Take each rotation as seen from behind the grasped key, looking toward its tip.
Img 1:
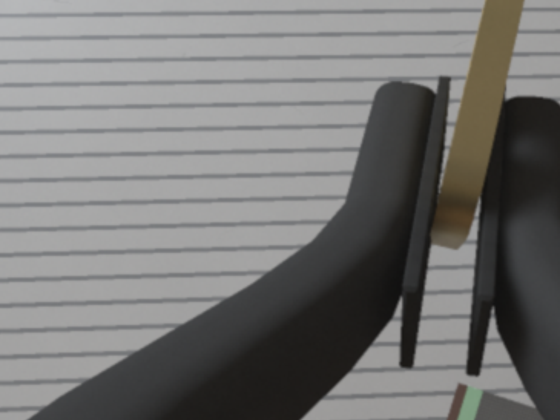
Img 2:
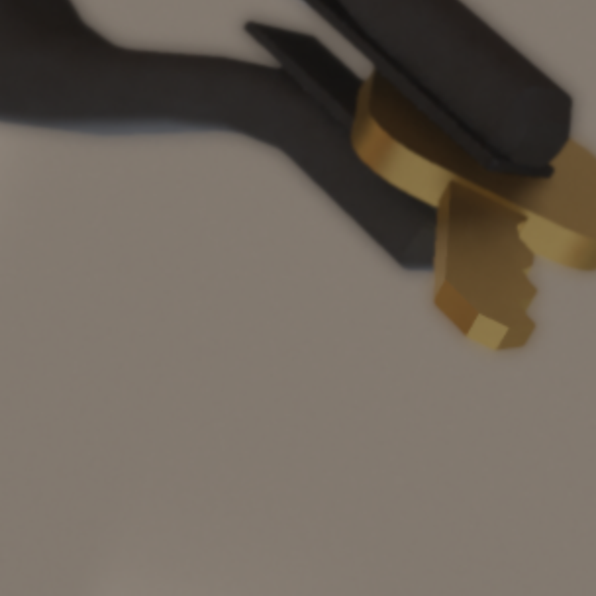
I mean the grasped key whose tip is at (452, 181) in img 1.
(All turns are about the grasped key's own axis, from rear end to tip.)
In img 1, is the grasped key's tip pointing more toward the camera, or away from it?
away
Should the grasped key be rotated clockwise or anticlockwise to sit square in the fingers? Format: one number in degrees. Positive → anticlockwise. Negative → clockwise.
6
